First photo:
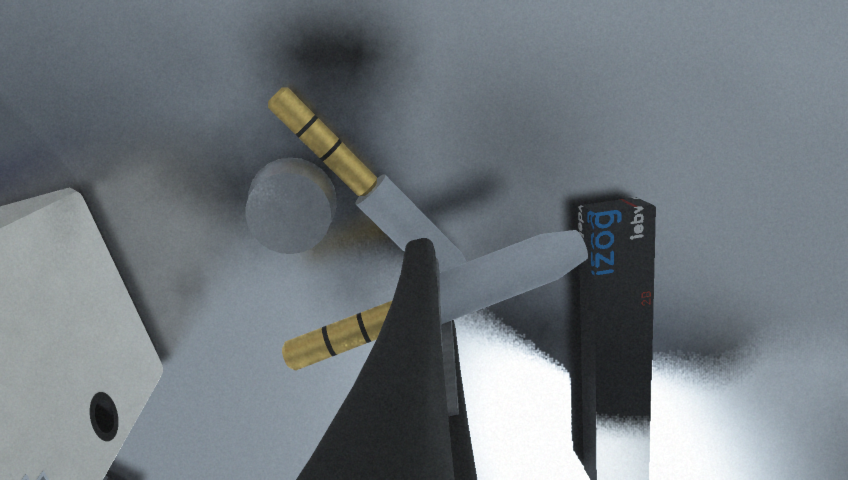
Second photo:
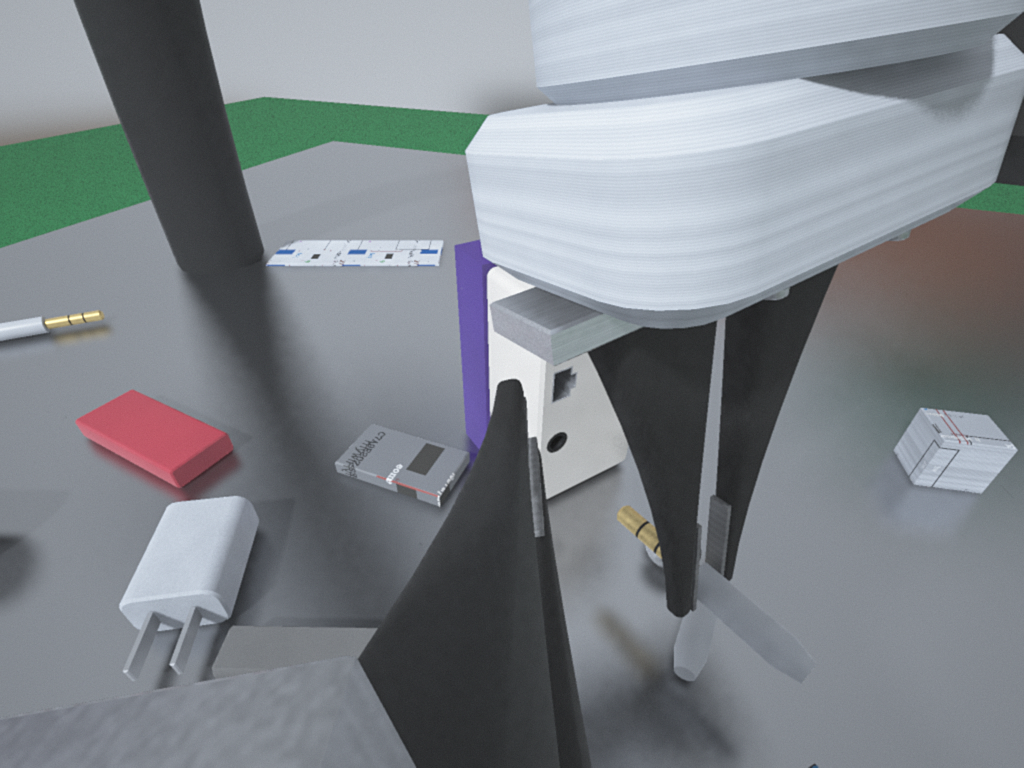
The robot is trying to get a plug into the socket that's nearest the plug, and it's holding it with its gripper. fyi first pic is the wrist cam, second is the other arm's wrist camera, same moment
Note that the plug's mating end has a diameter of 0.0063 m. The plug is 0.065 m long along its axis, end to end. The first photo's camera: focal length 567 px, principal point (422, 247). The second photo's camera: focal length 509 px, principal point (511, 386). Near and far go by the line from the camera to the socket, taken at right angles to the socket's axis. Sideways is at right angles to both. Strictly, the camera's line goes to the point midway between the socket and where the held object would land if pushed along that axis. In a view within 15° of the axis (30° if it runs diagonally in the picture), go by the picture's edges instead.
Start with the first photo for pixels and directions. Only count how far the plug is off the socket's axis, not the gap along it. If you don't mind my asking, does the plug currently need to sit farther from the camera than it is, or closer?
closer
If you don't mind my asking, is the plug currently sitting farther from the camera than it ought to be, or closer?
farther
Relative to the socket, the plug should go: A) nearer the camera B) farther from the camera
A
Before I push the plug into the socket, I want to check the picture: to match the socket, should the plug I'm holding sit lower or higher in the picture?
lower
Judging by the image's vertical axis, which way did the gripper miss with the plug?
Up
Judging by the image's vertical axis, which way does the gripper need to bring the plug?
Down
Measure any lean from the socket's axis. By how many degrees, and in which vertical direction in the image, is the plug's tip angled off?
4° down
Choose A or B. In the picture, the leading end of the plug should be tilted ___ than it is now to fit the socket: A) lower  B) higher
B
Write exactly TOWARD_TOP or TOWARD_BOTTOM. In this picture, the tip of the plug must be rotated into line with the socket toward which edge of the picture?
TOWARD_TOP
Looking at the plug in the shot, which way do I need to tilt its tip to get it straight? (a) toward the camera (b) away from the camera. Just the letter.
a
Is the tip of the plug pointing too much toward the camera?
No
